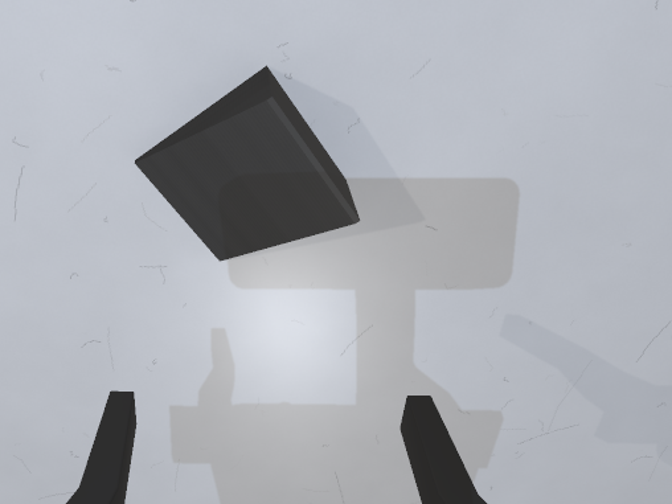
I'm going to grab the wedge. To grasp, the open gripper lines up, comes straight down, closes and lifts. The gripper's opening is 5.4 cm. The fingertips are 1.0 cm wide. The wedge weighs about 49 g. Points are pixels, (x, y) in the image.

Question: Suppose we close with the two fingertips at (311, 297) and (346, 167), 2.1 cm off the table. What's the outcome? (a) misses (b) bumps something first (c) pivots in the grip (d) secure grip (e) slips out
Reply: e
